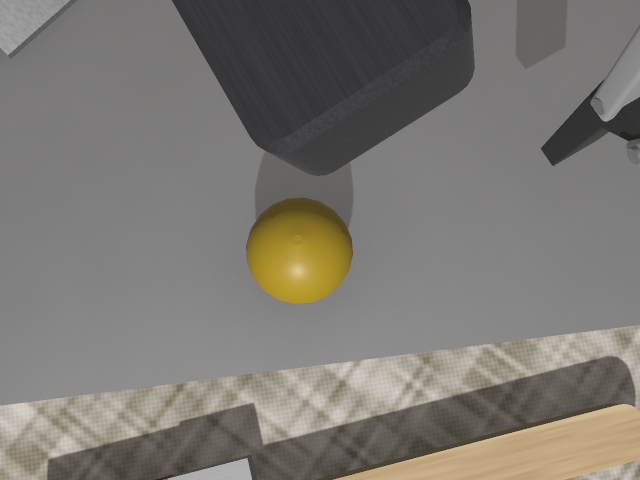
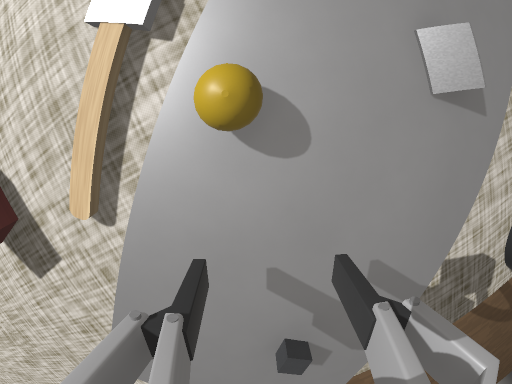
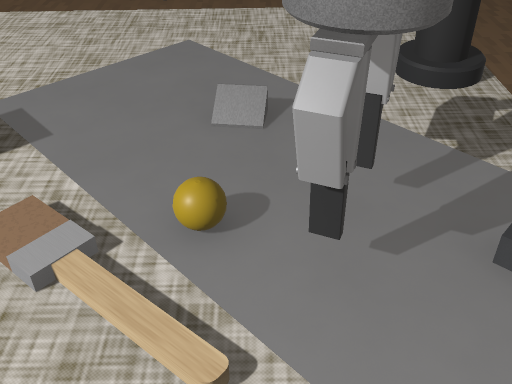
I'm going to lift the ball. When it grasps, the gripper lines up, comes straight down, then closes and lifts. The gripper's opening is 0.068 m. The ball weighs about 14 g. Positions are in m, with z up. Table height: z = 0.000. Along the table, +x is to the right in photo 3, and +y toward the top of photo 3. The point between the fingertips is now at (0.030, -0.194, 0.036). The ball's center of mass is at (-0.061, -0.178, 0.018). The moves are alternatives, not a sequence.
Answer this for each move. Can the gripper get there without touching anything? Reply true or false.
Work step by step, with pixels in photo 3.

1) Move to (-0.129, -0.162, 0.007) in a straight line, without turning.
Path of the gripper's tip: (344, 195) to (104, 202)
Height above the table: 0.036 m to 0.007 m
After 0.139 m, a finger hits the paintbrush at (89, 233).
Answer: false

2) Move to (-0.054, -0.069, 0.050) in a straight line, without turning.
Path of the gripper's tip: (344, 195) to (217, 86)
Height above the table: 0.036 m to 0.050 m
Nothing is in the way.
Answer: true

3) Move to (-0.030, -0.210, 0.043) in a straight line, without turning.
Path of the gripper's tip: (344, 195) to (245, 202)
Height above the table: 0.036 m to 0.043 m
Nothing is in the way.
Answer: true

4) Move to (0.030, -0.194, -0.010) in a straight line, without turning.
Path of the gripper's tip: (344, 195) to (338, 250)
Height above the table: 0.036 m to -0.010 m
After 0.037 m, a finger hits the table at (364, 213).
Answer: false
